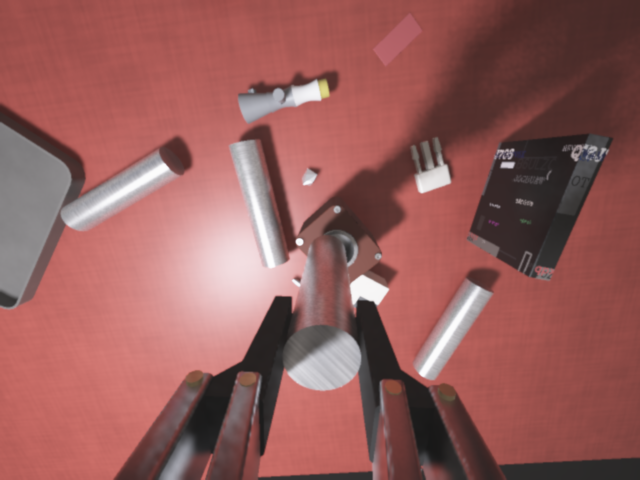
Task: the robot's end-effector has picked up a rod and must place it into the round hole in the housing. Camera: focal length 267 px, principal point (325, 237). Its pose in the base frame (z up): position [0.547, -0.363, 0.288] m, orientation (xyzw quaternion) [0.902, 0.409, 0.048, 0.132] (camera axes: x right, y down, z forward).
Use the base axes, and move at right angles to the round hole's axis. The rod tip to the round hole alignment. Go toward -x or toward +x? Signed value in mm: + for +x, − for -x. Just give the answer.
8.8
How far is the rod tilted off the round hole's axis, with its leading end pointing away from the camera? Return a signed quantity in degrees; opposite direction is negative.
0
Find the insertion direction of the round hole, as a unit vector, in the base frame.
[0.00, 0.00, -1.00]
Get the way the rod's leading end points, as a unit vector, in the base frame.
[0.00, 0.00, -1.00]
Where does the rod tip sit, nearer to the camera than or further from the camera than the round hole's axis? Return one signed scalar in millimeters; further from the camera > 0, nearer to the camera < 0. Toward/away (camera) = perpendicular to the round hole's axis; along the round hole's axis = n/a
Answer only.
-4.0
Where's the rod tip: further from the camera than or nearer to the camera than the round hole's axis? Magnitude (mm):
Nearer, 4.0 mm
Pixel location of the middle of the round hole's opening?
(337, 250)
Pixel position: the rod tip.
(326, 252)
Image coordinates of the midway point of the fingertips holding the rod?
(323, 317)
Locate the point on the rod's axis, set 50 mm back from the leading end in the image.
(325, 277)
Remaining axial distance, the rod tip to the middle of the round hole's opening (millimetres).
Hard to tell from this far: about 0 to 25 mm. A closer look would settle it.
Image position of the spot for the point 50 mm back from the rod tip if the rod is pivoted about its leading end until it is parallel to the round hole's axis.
(325, 277)
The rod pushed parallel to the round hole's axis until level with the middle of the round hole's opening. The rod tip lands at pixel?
(327, 246)
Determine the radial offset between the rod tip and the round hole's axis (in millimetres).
9.6 mm
